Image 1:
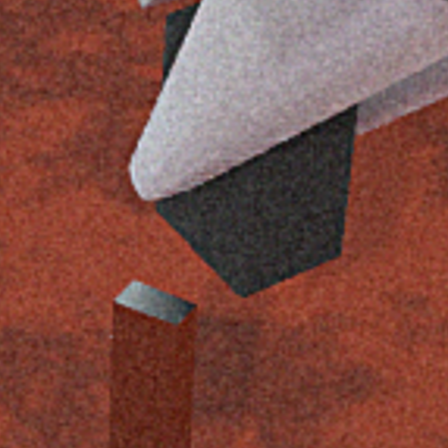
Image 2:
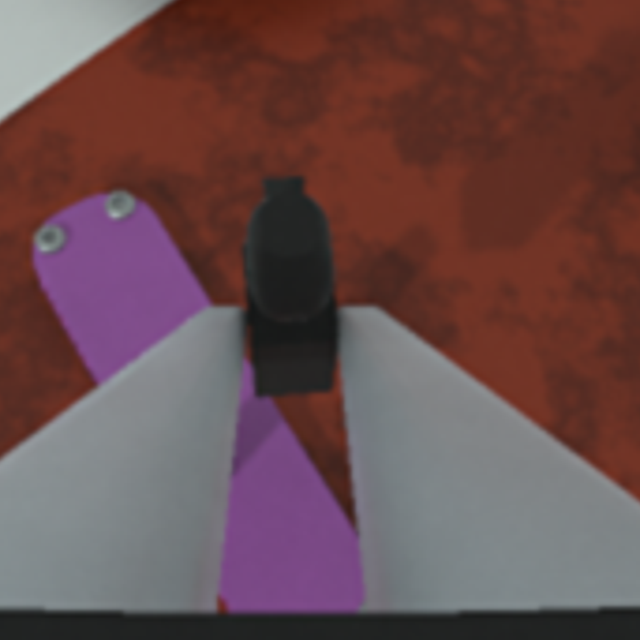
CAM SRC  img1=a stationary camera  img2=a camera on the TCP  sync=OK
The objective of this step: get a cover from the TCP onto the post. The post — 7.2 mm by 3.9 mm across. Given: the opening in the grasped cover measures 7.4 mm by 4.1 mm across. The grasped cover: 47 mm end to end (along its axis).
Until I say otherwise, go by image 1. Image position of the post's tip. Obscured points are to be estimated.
(155, 302)
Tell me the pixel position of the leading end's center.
(247, 231)
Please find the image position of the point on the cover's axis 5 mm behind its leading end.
(250, 194)
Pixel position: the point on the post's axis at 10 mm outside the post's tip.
(158, 219)
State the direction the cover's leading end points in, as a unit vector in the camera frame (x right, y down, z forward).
[-0.10, 0.76, 0.64]
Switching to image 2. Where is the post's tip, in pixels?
(213, 371)
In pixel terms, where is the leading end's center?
(290, 347)
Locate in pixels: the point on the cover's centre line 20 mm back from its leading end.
(290, 302)
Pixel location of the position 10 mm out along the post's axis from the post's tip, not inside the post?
(212, 345)
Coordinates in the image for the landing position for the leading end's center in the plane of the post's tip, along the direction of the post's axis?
(289, 353)
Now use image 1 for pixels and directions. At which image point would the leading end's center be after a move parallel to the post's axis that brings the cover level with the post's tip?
(246, 250)
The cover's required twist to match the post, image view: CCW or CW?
CCW
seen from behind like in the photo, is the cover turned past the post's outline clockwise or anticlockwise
clockwise
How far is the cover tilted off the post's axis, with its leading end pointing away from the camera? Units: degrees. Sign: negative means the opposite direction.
6
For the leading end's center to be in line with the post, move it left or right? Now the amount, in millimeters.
9 mm left
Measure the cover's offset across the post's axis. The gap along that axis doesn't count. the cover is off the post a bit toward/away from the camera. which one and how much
away, 9 mm
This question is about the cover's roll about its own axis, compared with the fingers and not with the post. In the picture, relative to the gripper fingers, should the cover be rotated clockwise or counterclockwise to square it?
It should be rotated clockwise.
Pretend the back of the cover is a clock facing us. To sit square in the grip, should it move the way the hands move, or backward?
It should move the way the hands move, 5°.
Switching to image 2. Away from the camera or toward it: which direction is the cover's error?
Away from the camera.
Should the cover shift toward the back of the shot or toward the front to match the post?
Toward the front
